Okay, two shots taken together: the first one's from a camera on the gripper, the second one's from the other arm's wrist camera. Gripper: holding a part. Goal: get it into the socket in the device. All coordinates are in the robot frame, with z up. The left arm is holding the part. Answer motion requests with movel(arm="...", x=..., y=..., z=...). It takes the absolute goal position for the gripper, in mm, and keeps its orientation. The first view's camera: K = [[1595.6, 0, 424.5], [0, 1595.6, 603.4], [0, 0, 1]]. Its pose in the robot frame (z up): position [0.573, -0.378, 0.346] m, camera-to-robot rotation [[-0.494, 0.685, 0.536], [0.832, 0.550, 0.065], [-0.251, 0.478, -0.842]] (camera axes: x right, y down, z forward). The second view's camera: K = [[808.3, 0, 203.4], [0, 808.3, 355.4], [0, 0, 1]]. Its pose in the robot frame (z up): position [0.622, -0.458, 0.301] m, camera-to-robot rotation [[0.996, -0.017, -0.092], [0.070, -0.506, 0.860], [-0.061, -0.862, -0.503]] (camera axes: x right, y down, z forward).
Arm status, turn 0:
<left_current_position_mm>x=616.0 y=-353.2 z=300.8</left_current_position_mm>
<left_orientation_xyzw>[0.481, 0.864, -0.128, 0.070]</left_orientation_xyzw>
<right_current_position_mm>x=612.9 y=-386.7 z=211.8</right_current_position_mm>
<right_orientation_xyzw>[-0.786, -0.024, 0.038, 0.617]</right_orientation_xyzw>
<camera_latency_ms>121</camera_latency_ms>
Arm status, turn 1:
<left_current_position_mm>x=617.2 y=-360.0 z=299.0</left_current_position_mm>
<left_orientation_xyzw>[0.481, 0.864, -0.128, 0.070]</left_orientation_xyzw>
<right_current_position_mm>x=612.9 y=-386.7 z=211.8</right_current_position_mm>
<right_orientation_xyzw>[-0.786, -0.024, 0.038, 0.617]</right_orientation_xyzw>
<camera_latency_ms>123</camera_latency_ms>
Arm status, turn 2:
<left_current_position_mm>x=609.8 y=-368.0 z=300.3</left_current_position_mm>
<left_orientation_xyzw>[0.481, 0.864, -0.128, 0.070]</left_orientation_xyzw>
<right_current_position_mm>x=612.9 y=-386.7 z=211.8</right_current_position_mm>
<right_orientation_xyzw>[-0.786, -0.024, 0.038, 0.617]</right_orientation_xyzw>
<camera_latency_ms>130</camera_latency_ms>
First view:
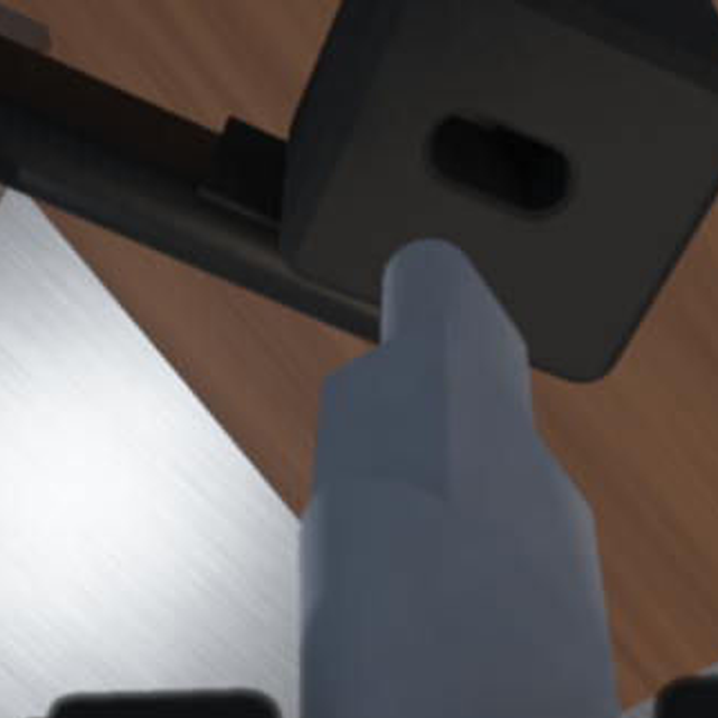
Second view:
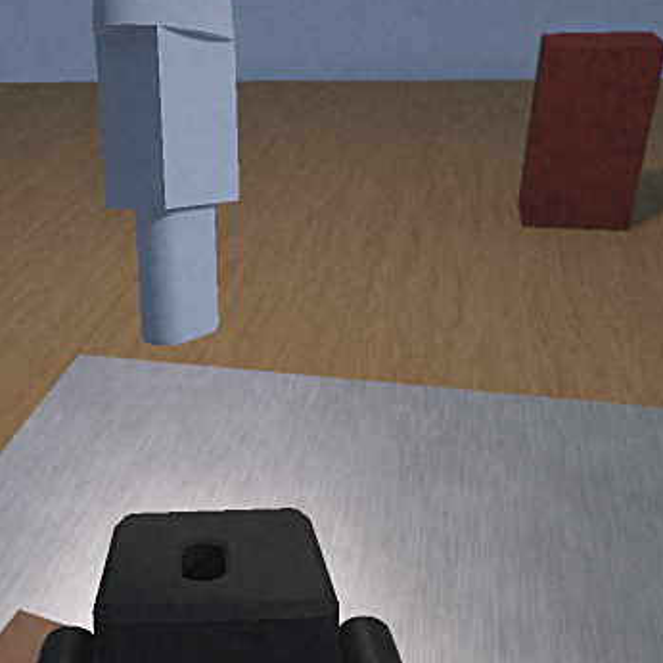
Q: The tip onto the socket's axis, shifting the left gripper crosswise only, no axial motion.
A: movel(arm="left", x=610.7, y=-362.2, z=298.3)
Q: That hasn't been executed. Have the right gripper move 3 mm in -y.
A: movel(arm="right", x=612.9, y=-389.7, z=211.8)
